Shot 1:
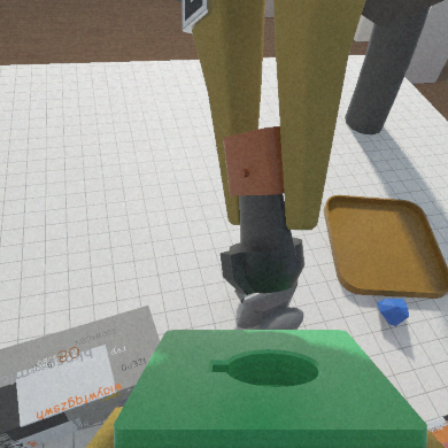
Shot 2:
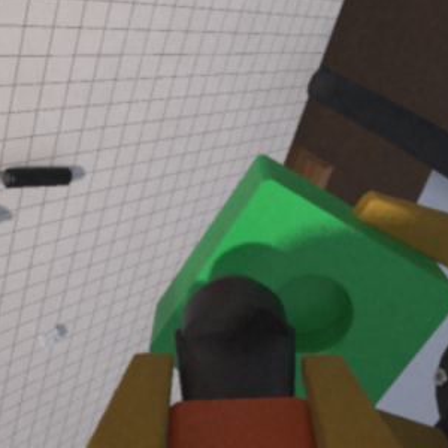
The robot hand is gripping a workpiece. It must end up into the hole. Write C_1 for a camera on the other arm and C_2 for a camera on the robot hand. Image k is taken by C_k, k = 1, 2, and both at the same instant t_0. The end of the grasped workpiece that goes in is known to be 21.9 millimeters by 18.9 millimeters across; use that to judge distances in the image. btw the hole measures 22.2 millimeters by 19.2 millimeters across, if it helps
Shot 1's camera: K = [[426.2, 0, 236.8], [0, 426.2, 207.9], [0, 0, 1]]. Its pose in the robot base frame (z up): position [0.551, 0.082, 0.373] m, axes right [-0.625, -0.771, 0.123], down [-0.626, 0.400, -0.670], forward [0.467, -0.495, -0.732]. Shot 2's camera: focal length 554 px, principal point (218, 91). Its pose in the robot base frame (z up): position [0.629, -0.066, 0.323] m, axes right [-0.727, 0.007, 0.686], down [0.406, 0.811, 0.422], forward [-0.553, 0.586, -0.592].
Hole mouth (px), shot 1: (272, 366)
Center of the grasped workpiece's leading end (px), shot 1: (270, 285)
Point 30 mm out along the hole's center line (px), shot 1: (272, 223)
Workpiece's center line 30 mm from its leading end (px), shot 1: (257, 170)
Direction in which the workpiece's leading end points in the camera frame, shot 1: [0.12, 0.99, 0.09]
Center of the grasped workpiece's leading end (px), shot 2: (232, 301)
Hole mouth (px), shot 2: (310, 317)
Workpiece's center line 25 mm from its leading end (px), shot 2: (239, 421)
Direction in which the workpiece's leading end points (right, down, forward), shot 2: [-0.02, -0.35, 0.94]
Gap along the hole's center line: 13.0 mm
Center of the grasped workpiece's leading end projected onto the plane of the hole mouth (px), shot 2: (230, 265)
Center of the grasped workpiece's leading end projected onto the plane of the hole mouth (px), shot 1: (270, 335)

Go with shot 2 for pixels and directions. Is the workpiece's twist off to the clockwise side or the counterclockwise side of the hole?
counterclockwise

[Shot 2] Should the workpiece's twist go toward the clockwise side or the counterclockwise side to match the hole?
clockwise

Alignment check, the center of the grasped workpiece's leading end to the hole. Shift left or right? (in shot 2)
Right

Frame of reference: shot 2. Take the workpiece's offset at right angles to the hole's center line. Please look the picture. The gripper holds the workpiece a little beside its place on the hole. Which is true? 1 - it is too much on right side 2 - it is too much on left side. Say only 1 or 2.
2

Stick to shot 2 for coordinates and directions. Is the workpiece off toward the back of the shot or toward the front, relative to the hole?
Toward the front

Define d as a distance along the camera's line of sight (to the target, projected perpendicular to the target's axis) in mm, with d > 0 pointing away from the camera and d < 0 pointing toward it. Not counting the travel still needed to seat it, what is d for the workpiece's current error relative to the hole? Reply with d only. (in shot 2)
-15.3

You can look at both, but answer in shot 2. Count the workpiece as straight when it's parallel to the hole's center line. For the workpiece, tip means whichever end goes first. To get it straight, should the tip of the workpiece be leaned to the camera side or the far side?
Lean it 8° to the far side.

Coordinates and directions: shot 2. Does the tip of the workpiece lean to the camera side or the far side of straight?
It leans to the camera side, by 8°.

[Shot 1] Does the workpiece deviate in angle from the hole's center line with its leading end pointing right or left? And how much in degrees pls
Right, 6°

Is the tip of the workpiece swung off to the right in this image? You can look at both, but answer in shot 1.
Yes.

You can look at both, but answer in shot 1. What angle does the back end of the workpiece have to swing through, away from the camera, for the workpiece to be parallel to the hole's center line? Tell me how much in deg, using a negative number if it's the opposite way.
5

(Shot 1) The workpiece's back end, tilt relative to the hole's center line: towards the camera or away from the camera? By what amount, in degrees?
Towards, 5°
